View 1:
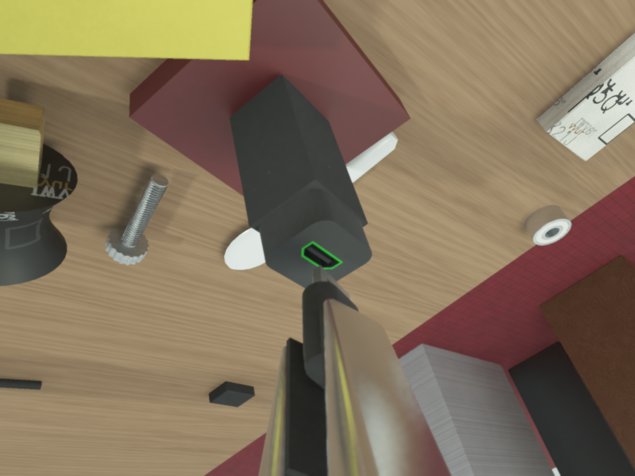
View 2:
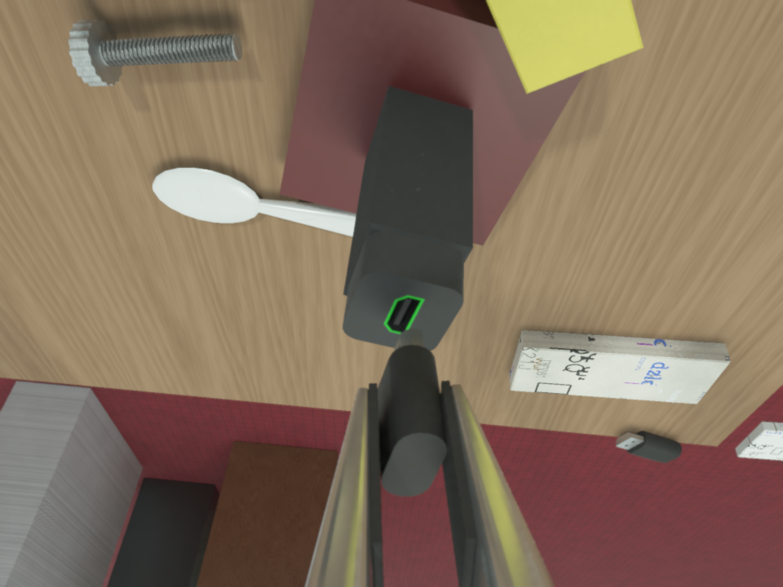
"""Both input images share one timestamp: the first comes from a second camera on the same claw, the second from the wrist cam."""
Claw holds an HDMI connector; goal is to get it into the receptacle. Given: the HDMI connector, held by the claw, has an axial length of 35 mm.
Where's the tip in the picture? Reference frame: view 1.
(328, 283)
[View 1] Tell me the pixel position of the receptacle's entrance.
(320, 257)
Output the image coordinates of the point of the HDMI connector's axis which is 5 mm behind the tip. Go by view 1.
(329, 294)
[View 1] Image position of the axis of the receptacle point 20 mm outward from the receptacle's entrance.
(335, 312)
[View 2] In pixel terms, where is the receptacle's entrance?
(402, 314)
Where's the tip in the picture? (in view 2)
(403, 350)
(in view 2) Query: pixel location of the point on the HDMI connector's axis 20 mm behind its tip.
(408, 410)
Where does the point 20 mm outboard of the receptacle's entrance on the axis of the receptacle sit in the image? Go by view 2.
(395, 385)
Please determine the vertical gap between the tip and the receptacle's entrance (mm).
10.8 mm
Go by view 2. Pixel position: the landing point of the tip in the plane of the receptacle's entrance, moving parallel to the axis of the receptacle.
(406, 313)
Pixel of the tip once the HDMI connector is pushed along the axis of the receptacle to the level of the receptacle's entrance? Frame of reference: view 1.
(320, 254)
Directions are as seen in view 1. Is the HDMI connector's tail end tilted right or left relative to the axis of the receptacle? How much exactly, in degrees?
Left, 7 degrees
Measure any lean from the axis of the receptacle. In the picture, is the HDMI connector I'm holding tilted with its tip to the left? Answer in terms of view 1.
No
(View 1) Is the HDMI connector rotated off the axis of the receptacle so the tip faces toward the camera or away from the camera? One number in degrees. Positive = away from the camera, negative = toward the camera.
18
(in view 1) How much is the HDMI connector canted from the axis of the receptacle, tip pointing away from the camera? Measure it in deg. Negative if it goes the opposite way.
18
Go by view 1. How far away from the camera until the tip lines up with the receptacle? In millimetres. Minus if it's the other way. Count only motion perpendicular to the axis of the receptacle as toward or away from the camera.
1.1
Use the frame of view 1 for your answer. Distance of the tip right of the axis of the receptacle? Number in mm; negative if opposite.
0.4
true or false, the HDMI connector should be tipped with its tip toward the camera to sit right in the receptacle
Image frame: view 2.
true
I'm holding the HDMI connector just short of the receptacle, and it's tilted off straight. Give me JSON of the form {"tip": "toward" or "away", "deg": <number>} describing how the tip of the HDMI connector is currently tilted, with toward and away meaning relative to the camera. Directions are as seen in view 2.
{"tip": "away", "deg": 18}
